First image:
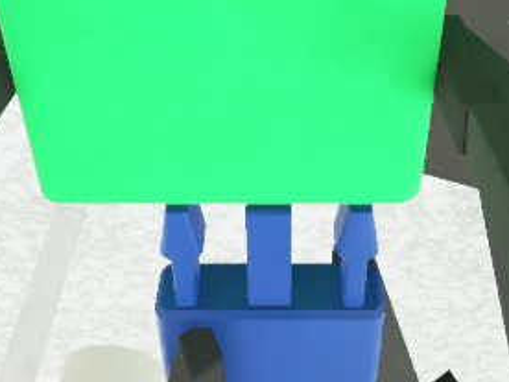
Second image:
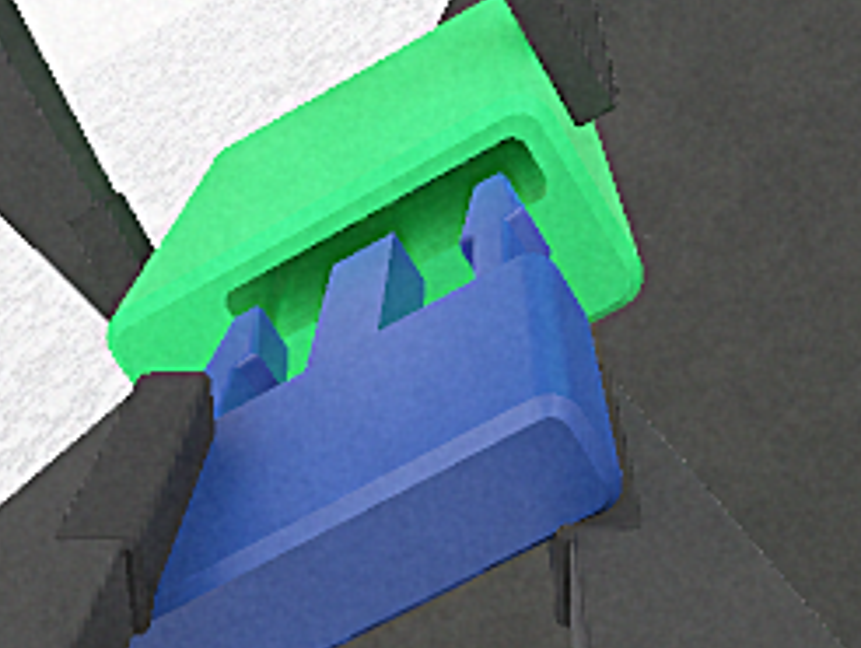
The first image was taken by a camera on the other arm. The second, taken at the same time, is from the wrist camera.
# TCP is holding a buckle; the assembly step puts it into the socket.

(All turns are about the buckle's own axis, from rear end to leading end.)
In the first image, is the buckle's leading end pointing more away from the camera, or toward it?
Toward
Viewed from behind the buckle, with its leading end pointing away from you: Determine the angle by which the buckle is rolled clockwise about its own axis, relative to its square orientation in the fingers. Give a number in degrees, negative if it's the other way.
-29
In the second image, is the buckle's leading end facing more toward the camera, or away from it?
Away
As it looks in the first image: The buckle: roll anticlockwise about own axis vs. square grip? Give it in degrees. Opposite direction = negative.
-29
